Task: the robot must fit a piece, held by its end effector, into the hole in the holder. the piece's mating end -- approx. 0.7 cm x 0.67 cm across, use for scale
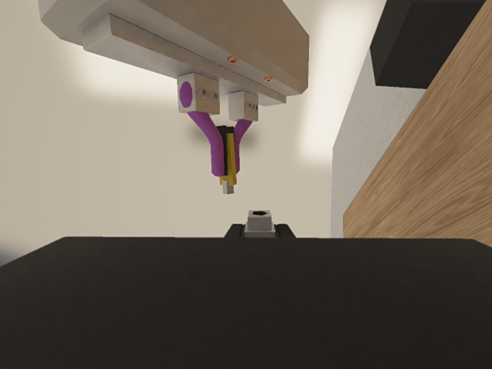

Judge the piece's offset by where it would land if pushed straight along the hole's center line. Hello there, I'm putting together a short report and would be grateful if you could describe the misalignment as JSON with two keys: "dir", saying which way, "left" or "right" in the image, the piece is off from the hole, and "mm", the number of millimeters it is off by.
{"dir": "left", "mm": 16.0}
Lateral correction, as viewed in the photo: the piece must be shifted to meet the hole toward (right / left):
Right
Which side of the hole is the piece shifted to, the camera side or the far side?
The far side, 35.4 mm.
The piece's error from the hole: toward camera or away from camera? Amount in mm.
Away from camera, 35.4 mm.
